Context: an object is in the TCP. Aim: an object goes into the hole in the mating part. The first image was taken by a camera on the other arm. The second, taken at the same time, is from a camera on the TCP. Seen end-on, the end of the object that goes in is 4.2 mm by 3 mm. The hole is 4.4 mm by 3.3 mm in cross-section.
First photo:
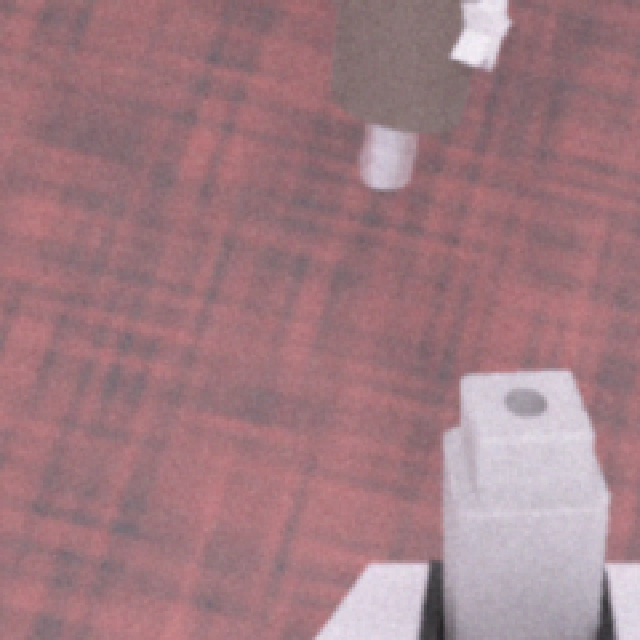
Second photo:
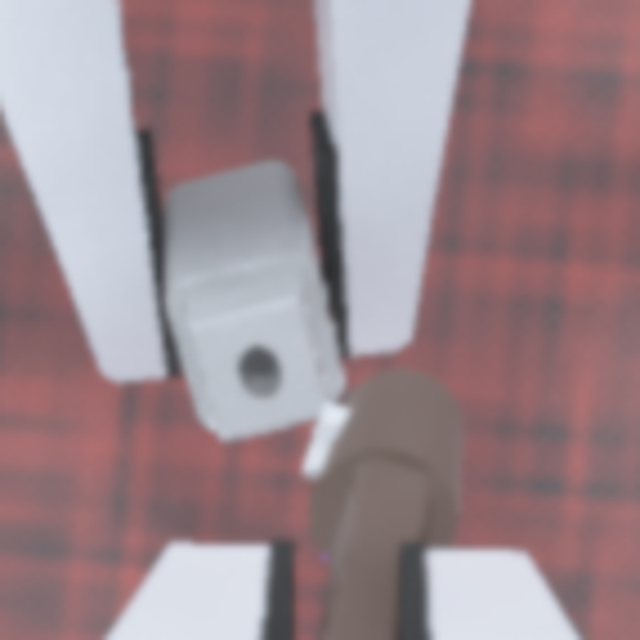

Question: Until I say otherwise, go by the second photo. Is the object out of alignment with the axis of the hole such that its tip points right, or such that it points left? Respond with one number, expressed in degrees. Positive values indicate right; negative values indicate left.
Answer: 10.9
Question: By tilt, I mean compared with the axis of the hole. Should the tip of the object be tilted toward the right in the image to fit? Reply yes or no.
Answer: no
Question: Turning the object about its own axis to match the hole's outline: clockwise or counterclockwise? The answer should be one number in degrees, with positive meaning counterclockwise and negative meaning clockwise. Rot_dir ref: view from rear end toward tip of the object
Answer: 29.5
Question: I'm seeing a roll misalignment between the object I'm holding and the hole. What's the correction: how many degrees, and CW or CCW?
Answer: 29.5° CCW
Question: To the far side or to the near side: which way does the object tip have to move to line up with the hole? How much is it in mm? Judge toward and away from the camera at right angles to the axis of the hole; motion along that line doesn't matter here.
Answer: 3.3 mm to the far side
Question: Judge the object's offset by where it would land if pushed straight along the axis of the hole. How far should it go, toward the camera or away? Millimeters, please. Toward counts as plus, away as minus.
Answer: -3.3 mm
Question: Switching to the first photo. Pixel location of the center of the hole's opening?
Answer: (525, 402)
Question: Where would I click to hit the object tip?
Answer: (384, 177)
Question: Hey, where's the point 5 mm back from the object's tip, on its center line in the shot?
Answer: (397, 98)
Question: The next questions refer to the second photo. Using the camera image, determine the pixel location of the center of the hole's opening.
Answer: (260, 372)
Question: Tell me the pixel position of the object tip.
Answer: (408, 400)
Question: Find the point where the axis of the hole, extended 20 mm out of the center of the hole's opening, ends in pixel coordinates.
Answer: (274, 482)
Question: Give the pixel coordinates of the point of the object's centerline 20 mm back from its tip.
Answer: (380, 530)
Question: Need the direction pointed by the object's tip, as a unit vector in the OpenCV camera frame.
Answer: [0.10, -0.50, 0.86]
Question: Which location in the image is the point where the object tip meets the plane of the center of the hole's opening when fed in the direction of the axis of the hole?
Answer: (381, 305)
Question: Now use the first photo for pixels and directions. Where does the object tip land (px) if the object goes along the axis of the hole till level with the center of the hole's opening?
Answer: (395, 429)
